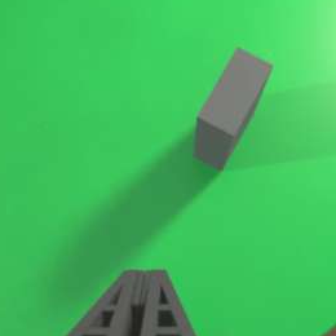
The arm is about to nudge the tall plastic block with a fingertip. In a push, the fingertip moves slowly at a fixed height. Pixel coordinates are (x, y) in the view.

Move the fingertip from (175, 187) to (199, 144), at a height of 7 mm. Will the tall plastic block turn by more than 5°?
Yes
